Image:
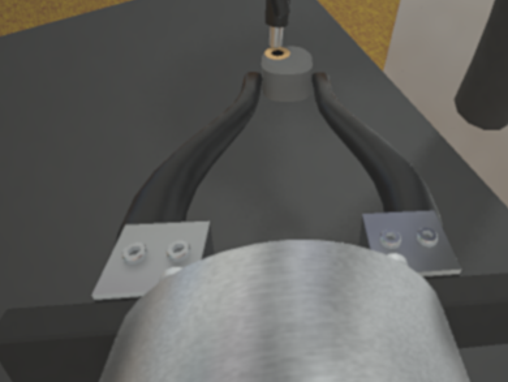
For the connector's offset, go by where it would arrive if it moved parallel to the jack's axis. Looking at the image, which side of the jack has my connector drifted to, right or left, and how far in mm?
Left, 1 mm

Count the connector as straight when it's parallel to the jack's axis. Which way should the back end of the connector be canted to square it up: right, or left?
It should be canted left.

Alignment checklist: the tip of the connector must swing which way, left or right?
right

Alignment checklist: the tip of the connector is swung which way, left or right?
left

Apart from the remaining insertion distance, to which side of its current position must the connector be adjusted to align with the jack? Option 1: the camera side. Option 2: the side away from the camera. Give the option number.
1

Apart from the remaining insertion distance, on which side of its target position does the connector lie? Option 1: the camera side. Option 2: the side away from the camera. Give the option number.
2

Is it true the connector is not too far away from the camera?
No
